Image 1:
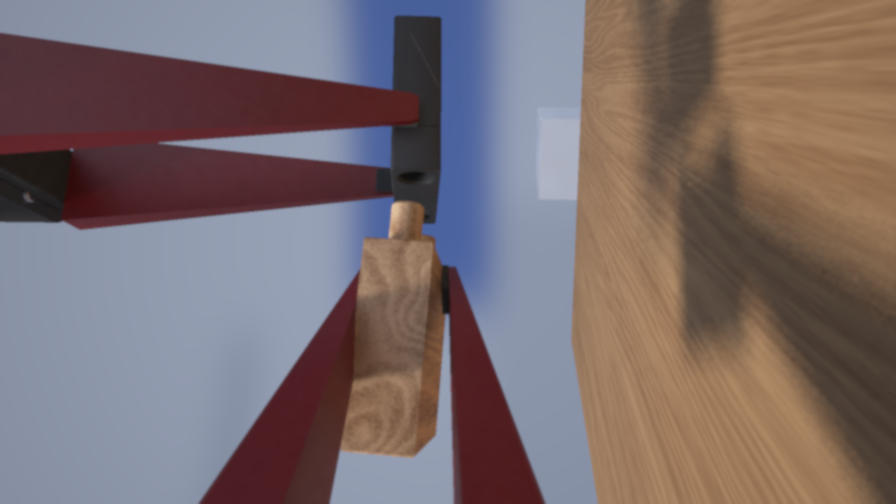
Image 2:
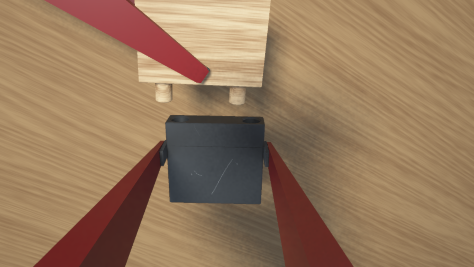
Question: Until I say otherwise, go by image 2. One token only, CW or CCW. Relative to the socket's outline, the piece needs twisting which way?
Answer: CW

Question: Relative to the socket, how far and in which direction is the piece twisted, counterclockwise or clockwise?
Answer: It's twisted 6.3° counterclockwise.

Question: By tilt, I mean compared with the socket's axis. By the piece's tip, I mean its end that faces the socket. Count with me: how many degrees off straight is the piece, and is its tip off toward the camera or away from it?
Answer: 4.7 degrees, away from the camera.

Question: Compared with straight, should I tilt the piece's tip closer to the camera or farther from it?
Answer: Closer to the camera.

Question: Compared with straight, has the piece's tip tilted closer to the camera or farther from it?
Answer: Farther from the camera.

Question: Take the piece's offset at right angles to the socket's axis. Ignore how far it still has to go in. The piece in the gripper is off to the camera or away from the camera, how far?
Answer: Away from the camera, 1.0 mm.

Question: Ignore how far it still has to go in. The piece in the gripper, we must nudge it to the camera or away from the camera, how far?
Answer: To the camera, 1.0 mm.

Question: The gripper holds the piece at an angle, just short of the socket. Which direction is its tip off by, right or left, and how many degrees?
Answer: Left, 2.6 degrees

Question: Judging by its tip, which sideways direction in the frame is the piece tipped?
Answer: Left

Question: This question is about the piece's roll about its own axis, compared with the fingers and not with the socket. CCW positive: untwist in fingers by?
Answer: -4.7°

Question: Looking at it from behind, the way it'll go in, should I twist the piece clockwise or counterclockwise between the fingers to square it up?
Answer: clockwise

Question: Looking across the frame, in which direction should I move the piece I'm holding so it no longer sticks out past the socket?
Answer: To the right.

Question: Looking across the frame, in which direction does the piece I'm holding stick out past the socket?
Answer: To the left.

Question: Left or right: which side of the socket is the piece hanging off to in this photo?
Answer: left
